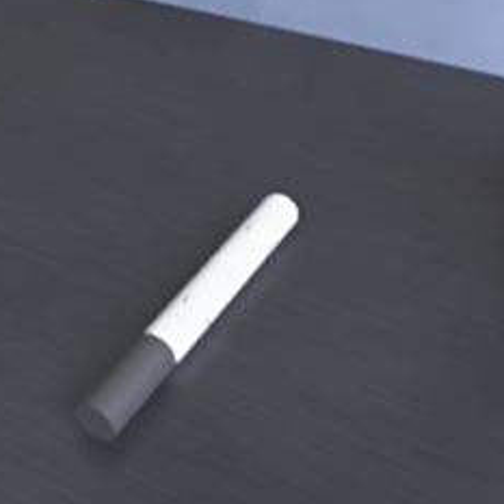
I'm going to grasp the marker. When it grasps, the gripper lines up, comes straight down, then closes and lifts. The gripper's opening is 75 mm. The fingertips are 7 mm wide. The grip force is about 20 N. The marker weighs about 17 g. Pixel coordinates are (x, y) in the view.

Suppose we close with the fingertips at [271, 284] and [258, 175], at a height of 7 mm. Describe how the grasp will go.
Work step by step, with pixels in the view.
Way in: clear.
The fingers overlap it by 9 mm from their tips.
They only catch its edge, so the first finger pushes it aside.
Answer: A finger catches its edge, and pushes it aside.
